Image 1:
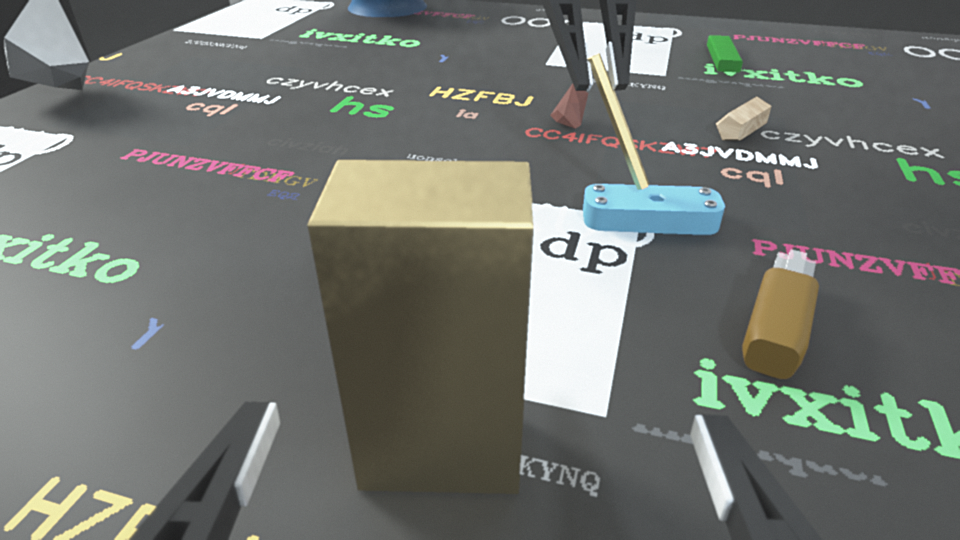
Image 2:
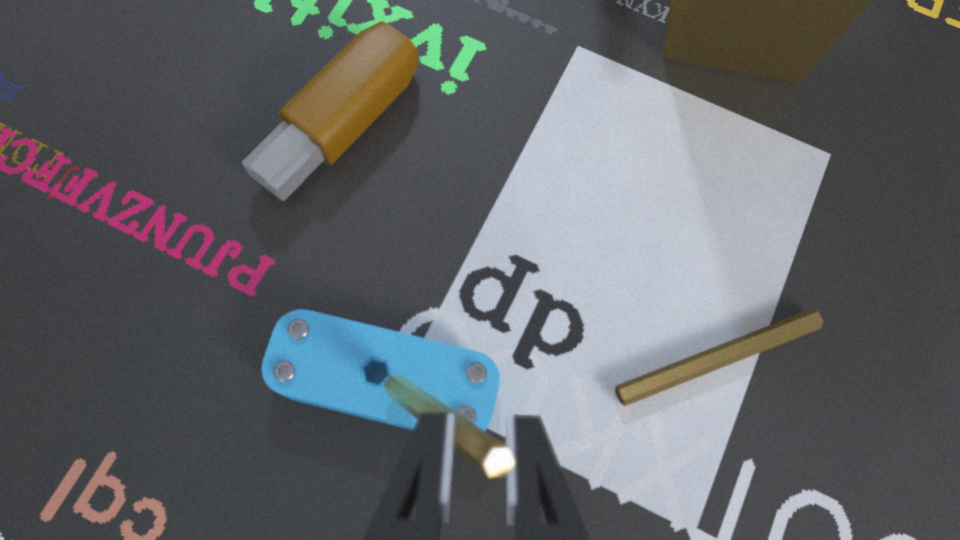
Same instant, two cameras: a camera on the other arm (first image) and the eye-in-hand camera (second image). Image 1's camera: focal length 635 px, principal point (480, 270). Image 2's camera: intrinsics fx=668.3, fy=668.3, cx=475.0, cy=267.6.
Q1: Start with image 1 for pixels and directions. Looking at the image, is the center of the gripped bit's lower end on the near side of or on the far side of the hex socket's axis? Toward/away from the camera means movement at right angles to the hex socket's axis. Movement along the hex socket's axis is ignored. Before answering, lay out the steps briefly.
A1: Tip at (643, 187), hex socket at (657, 197)
Gap along the axis ≈ 2.9 mm
Pushed straight in, it lands at (642, 194)
Its miss has a component of 1.2 px to the far side
Scale that way ≈ 1.24 px/mm
Offset = 1.2 / 1.24 = 1.0 mm
Answer: far side

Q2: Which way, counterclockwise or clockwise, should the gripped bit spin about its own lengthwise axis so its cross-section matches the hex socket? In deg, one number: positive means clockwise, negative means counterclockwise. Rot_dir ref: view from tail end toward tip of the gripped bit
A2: 12

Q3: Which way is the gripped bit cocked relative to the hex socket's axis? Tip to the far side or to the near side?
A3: near side

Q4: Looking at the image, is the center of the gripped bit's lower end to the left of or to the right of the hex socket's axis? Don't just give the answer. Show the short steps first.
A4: Tip at (643, 187), hex socket at (657, 197)
Gap along the axis ≈ 2.9 mm
Pushed straight in, it lands at (642, 194)
Its miss has a component of 15.0 px left
Scale that way ≈ 2.67 px/mm
Offset = 15.0 / 2.67 = 5.6 mm
Answer: left

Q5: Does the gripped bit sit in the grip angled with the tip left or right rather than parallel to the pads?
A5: right
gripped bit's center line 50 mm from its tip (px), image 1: (596, 63)
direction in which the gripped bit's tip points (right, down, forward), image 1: [0.42, 0.86, 0.30]
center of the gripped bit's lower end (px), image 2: (394, 385)
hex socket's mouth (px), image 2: (375, 371)
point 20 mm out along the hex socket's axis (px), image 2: (363, 354)
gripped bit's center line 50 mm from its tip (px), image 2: (491, 456)
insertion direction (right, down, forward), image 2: [-0.03, 0.31, 0.95]
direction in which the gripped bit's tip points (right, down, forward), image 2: [-0.39, -0.05, 0.92]
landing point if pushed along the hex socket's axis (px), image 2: (395, 387)

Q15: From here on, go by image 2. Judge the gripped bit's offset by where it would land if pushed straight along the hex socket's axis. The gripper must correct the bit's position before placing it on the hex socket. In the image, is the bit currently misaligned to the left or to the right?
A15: To the right
